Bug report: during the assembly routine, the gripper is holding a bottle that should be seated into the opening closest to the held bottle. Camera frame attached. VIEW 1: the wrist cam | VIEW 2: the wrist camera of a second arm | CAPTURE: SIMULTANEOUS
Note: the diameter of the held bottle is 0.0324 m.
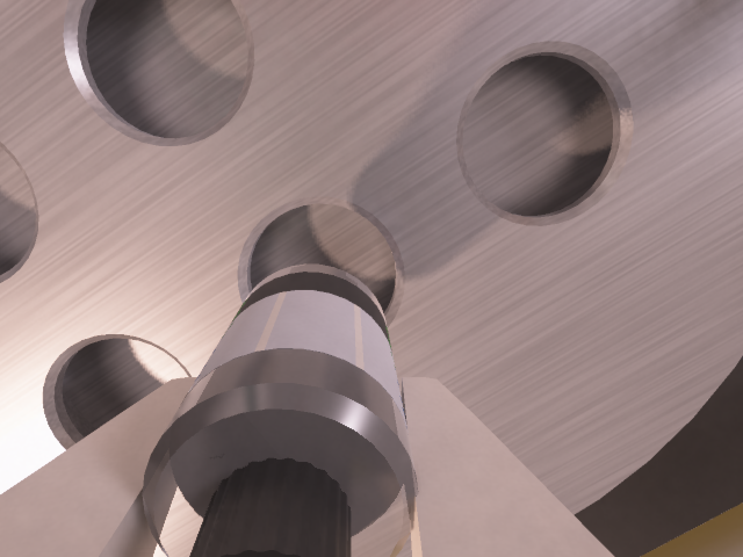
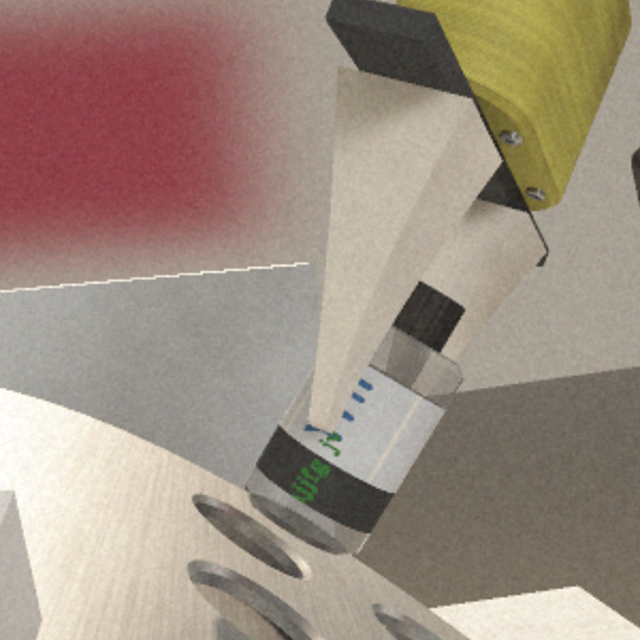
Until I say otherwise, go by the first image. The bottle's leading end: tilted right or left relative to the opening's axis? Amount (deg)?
2° left

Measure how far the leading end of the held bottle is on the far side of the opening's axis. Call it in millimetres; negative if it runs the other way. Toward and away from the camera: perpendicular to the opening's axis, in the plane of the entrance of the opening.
6

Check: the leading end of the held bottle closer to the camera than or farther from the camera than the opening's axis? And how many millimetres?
6 mm farther

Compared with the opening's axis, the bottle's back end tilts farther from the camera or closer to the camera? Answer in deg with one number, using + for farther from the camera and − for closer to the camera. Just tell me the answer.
3
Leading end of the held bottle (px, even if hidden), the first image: (313, 332)
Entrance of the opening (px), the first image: (321, 280)
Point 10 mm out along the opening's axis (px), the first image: (318, 290)
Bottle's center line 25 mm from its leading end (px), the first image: (302, 391)
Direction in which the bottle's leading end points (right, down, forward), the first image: [-0.05, -0.29, 0.95]
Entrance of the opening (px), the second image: (263, 614)
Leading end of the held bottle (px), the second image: (297, 524)
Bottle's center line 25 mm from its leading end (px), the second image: (350, 436)
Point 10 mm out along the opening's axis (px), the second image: (286, 581)
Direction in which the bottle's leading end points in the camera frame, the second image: [-0.51, 0.85, 0.12]
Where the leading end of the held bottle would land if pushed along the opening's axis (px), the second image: (245, 599)
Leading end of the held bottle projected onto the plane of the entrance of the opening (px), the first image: (321, 302)

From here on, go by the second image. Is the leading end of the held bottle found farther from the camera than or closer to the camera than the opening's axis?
Farther

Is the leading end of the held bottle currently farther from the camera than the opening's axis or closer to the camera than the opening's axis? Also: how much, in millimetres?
2 mm farther
